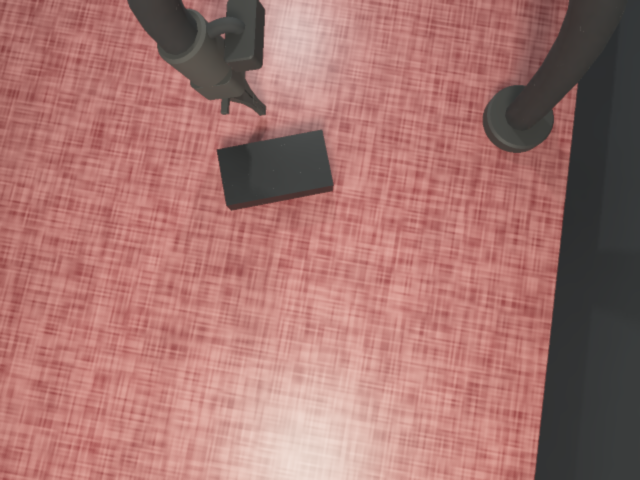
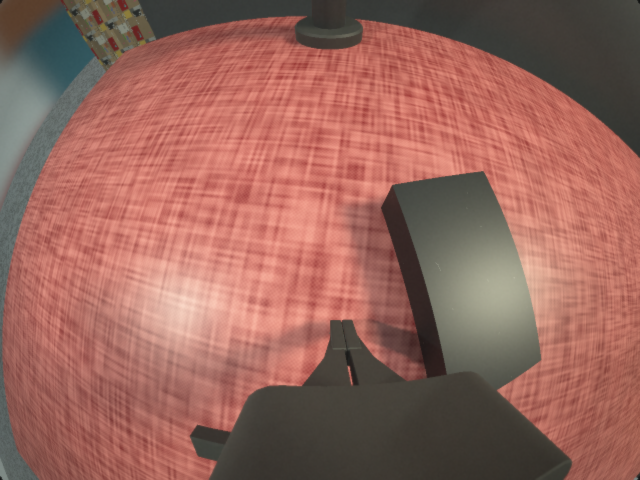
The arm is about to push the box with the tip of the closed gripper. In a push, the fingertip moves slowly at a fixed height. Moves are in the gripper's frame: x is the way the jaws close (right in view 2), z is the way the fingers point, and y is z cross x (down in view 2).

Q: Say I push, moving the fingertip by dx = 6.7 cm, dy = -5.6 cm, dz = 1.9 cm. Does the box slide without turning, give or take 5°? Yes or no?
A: No

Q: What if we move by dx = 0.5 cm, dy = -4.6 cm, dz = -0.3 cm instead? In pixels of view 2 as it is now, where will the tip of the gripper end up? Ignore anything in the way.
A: (351, 248)
